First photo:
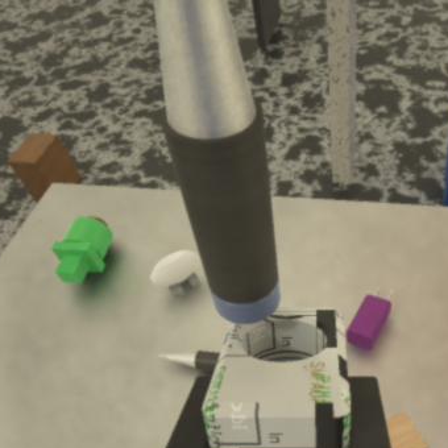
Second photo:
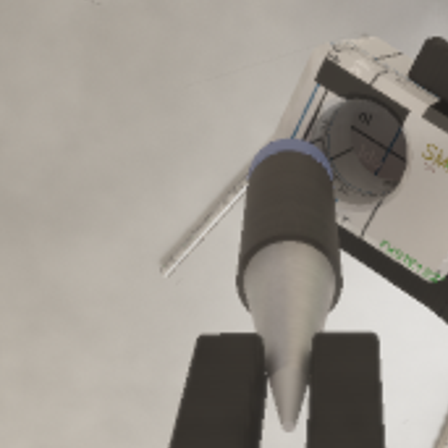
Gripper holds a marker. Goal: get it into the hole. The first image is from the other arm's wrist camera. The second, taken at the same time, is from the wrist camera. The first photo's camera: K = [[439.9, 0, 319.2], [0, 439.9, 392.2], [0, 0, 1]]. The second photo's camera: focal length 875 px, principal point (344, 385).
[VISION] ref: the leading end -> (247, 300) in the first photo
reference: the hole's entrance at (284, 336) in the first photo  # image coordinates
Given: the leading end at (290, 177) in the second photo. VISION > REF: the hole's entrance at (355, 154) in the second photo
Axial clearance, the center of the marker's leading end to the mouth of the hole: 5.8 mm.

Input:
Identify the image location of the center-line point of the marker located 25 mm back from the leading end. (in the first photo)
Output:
(232, 221)
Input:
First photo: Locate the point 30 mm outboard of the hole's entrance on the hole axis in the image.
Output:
(277, 213)
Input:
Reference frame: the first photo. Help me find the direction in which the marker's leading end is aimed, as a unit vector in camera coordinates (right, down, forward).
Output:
[-0.01, 0.49, 0.87]
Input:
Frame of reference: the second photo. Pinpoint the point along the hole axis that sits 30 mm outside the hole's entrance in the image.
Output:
(304, 180)
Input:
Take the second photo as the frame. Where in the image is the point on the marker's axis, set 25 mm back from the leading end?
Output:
(290, 227)
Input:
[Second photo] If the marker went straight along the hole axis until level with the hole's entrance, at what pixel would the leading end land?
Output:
(300, 172)
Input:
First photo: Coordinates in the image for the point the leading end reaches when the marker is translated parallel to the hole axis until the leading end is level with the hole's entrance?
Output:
(249, 320)
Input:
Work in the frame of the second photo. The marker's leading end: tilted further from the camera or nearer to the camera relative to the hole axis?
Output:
further
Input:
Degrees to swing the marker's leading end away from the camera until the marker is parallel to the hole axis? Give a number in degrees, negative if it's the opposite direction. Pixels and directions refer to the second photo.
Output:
-14
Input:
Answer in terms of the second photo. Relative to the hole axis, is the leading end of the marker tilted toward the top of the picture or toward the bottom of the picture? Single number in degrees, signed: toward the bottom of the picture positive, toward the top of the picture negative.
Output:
-19
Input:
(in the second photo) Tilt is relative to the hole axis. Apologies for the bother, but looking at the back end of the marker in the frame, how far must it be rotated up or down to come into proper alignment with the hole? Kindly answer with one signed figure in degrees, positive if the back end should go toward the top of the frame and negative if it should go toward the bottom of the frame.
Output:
+19°
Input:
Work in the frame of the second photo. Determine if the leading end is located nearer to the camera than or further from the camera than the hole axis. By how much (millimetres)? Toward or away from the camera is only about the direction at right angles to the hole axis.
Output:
13 mm further
